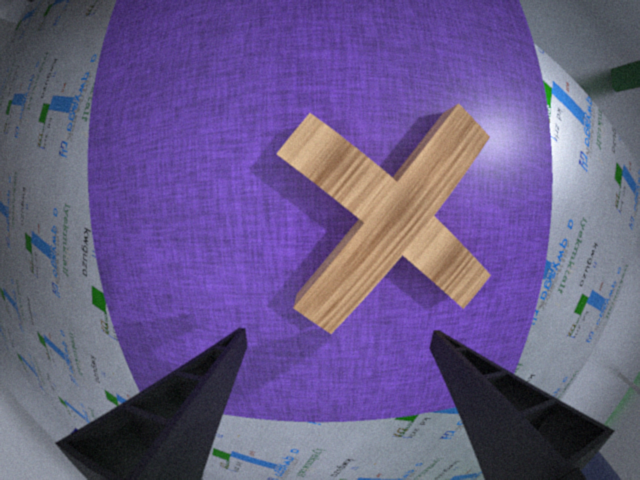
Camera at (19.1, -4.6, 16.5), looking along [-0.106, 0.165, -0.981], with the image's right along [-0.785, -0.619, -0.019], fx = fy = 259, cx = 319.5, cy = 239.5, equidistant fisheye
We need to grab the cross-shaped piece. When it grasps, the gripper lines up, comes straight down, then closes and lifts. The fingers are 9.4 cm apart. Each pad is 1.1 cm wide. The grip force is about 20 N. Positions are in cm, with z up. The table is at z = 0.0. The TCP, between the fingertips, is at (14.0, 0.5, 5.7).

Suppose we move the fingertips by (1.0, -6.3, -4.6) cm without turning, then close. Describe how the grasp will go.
It's held firmly, and lifts cleanly.

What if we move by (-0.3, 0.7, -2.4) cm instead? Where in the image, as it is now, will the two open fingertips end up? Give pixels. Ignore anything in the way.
(256, 326) and (412, 329)

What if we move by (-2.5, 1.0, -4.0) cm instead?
(285, 336) and (422, 335)

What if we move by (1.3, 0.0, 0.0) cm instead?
(225, 322) and (415, 327)

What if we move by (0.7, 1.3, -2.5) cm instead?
(237, 322) and (394, 327)

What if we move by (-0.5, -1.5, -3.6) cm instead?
(282, 295) and (432, 296)

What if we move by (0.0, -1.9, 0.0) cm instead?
(267, 312) and (456, 311)

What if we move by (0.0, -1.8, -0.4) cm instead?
(267, 311) and (451, 311)

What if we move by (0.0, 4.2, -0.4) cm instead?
(214, 375) and (374, 385)
